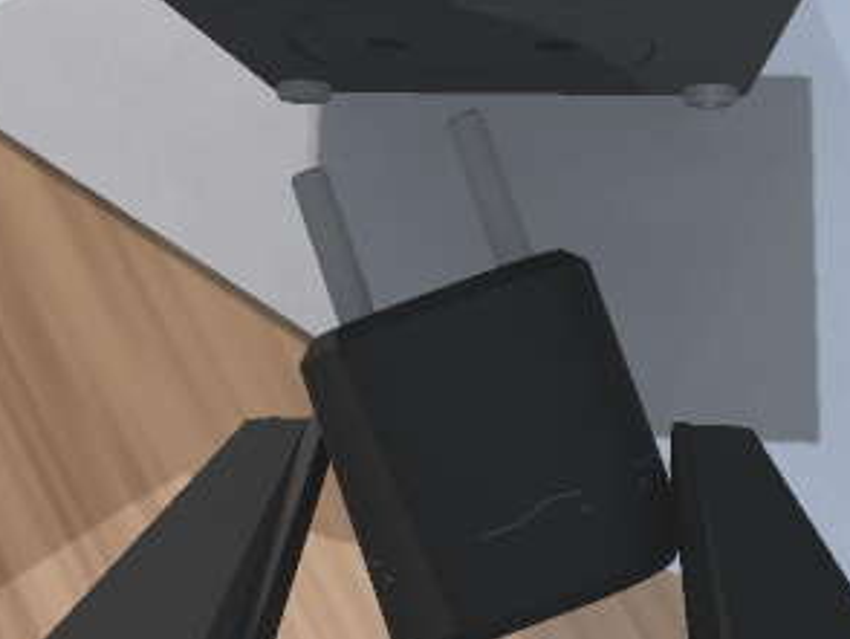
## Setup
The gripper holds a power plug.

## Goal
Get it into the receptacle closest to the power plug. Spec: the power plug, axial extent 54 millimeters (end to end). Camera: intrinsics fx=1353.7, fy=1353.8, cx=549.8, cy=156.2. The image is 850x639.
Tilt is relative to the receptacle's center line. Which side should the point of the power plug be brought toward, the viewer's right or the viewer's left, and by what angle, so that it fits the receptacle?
The viewer's right, 21°
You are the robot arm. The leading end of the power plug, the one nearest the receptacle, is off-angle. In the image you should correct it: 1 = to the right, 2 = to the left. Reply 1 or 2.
1
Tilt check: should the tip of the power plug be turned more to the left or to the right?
right
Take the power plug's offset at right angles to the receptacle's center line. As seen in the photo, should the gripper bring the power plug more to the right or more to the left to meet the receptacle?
It should bring it more to the right.
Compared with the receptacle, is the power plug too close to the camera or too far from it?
Too far
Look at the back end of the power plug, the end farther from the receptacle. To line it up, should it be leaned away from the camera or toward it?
Away
